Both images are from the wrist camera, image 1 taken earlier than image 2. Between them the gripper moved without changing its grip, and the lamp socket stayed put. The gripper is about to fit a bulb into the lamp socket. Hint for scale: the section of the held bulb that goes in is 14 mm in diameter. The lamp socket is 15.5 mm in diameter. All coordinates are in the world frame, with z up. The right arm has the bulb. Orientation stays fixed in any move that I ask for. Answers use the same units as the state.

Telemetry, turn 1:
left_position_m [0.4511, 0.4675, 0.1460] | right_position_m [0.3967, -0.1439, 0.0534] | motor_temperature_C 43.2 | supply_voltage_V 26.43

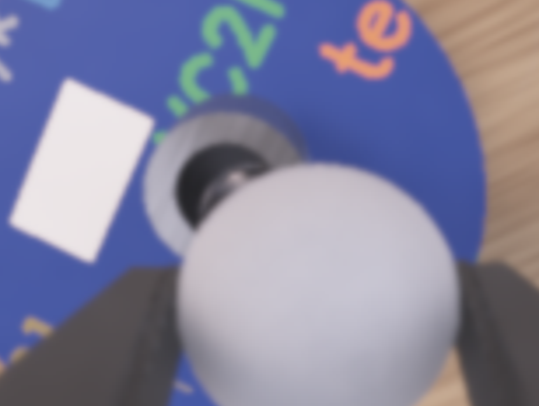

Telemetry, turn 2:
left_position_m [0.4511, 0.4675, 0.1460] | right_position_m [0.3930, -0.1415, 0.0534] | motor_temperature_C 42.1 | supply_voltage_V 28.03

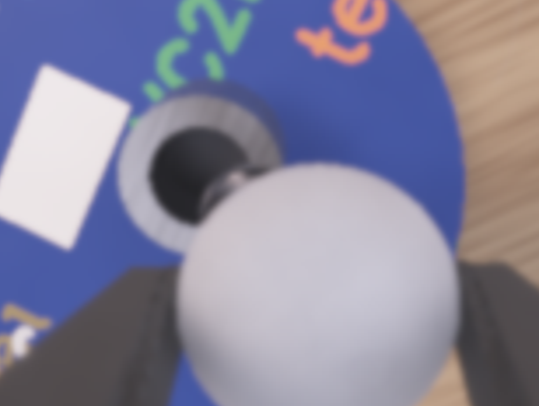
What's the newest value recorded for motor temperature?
42.1 C
